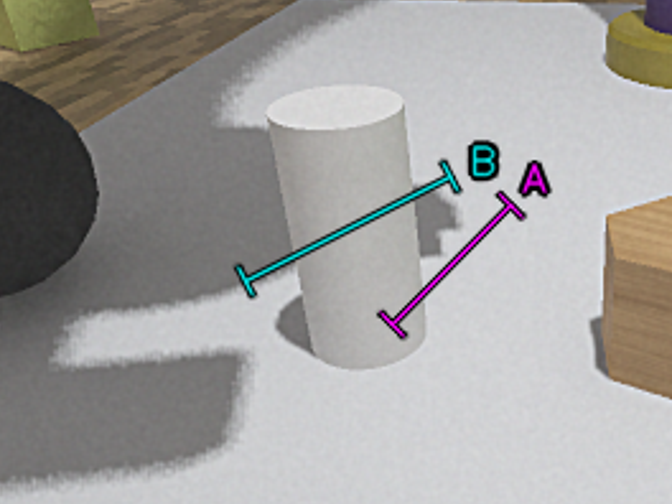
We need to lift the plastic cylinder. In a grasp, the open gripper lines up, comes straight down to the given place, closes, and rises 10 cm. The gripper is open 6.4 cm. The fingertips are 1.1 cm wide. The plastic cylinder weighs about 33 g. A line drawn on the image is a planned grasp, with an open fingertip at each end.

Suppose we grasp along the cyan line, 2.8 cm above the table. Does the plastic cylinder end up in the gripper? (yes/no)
yes
